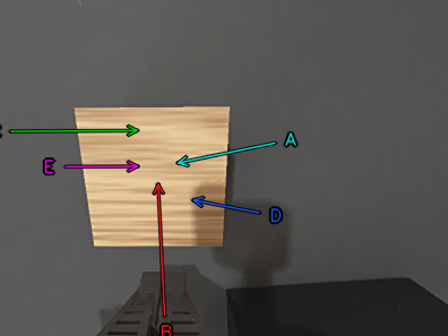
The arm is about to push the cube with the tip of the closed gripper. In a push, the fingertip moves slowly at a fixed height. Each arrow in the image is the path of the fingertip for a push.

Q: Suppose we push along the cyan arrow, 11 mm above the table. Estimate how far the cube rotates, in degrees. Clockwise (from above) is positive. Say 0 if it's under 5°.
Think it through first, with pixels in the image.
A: The push goes from (275, 142) to (178, 162).
In the image, it goes mostly left.
The center of mass is at (162, 170). Projected to the push's height, it's at (164, 166).
The push's line passes through the center of mass.
Pushing left, through the center of mass, slides it with almost no turn.
Answer: 0
